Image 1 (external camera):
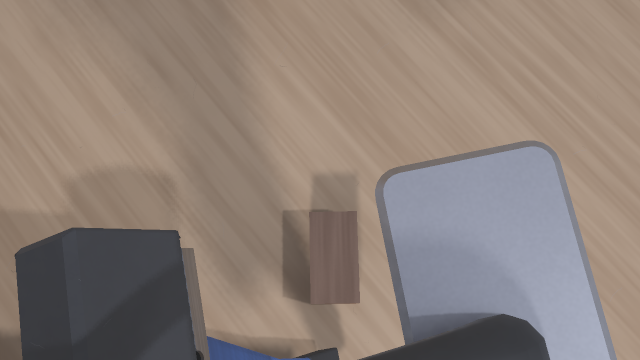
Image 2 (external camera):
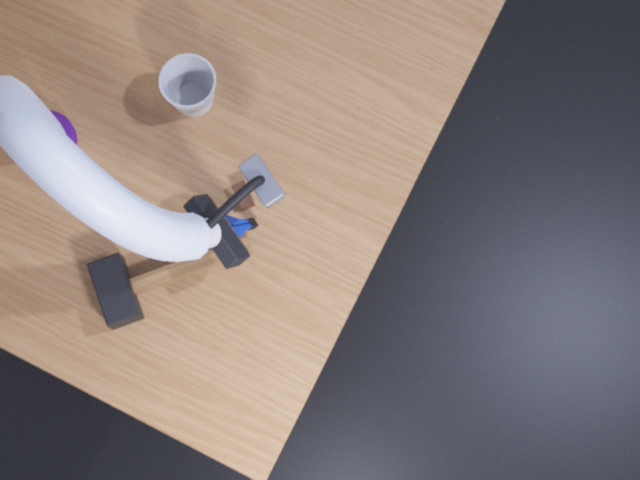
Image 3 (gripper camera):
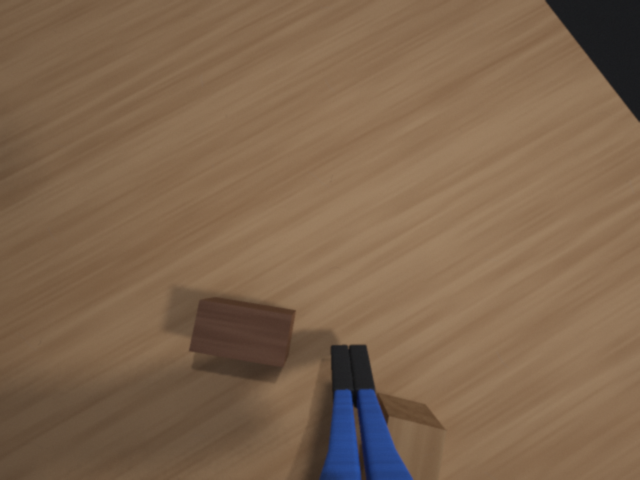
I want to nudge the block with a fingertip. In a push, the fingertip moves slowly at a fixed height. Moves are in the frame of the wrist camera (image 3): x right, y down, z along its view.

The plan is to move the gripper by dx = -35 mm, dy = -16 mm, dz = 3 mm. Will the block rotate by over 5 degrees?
Yes.

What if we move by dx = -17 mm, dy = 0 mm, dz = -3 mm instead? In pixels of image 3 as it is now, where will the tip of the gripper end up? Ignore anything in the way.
(307, 355)

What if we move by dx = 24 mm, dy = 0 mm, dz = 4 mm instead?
(400, 349)

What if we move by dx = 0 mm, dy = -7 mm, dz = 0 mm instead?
(348, 337)

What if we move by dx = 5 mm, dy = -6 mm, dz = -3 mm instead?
(360, 342)
